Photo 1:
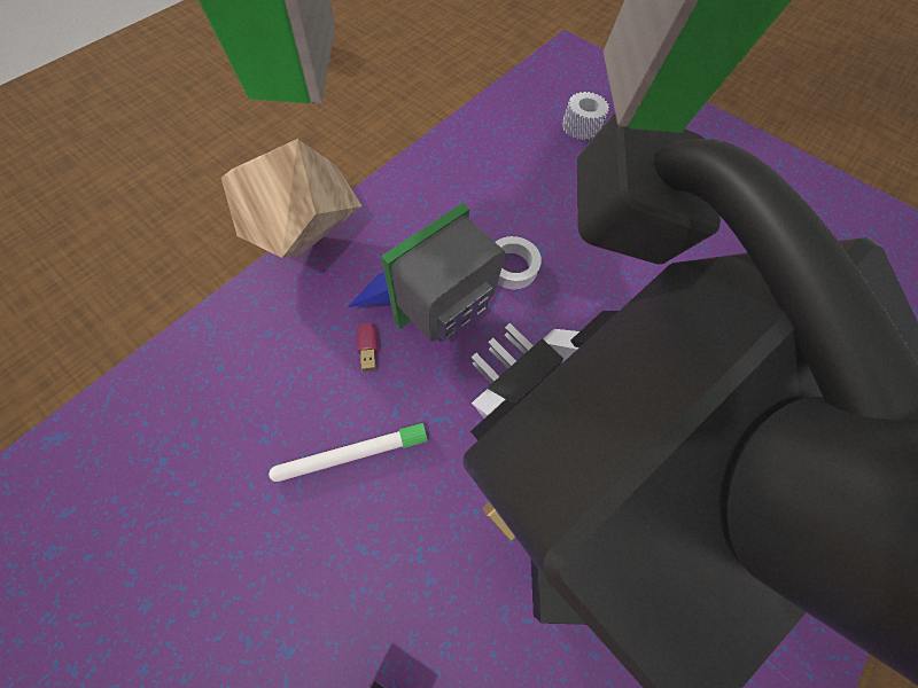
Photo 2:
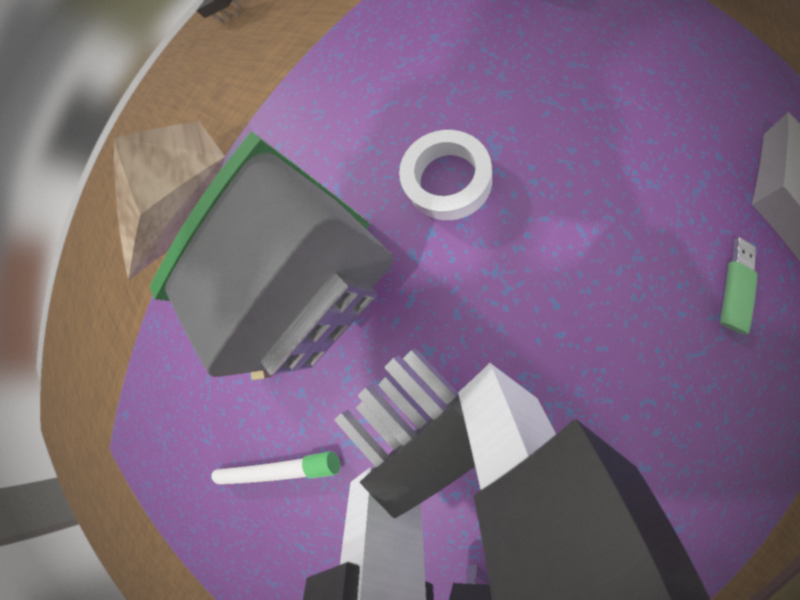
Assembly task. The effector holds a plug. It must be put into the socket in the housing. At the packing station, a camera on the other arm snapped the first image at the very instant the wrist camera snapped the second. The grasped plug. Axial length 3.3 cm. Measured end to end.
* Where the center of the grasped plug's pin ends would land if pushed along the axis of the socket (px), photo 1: (466, 319)
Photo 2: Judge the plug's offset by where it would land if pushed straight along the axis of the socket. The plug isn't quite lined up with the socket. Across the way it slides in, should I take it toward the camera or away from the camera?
toward
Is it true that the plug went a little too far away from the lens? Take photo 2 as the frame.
Yes
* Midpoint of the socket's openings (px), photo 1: (467, 315)
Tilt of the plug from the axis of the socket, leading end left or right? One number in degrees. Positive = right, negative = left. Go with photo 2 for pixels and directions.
0
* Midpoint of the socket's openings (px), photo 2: (326, 333)
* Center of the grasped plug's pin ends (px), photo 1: (490, 344)
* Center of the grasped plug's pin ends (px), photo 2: (375, 384)
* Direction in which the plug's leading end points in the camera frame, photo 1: [-0.65, -0.69, 0.31]
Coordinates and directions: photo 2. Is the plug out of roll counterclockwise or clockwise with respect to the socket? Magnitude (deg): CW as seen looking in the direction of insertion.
9° counterclockwise
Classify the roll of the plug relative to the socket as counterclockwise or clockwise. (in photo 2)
Counterclockwise
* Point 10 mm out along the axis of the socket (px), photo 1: (479, 328)
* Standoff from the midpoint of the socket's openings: 19.9 mm
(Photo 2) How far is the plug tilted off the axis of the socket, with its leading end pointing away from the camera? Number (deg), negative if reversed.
1
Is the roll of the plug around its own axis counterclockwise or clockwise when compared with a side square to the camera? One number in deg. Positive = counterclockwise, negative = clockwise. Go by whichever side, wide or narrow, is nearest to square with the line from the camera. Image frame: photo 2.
31
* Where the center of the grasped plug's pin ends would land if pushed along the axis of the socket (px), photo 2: (331, 335)
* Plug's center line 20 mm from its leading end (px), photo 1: (516, 370)
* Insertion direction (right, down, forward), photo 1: [-0.65, -0.70, 0.29]
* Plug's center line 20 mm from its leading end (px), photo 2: (422, 435)
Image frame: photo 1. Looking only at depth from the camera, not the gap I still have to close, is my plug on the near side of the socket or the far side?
It's on the far side.
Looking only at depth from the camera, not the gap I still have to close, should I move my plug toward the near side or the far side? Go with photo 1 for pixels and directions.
Toward the near side.
